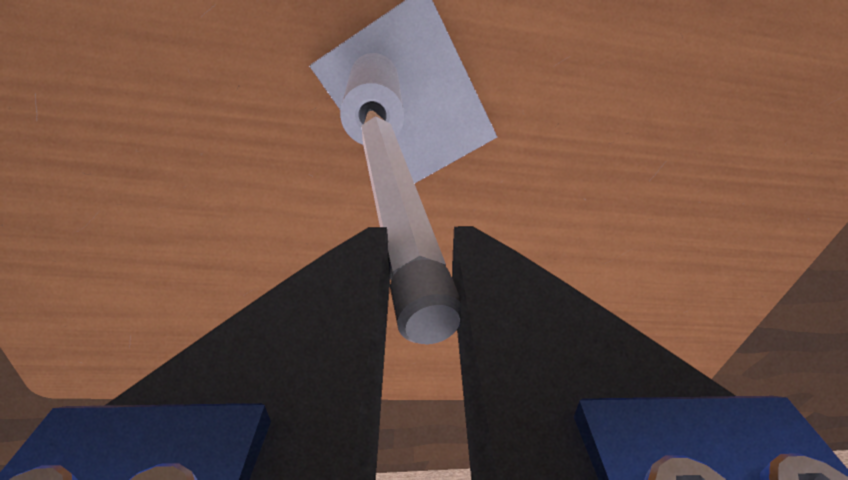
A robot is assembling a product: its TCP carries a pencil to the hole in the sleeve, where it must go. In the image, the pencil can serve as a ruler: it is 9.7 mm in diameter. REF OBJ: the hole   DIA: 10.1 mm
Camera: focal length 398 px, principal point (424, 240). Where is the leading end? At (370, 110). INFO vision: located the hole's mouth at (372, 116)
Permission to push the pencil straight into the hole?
No. Swing the pencil's back end 6° left, pivoting on its leading end. Shift the pencil 1.0 mm right and 4.9 mm away from the camera. Then guide it straight in.
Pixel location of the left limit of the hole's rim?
(358, 114)
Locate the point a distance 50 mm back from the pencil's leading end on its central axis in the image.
(389, 176)
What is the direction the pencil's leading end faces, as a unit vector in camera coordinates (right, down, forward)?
[-0.20, -0.57, 0.80]
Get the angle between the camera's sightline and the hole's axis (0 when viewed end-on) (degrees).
18°
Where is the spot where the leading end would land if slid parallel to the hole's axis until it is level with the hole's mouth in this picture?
(370, 102)
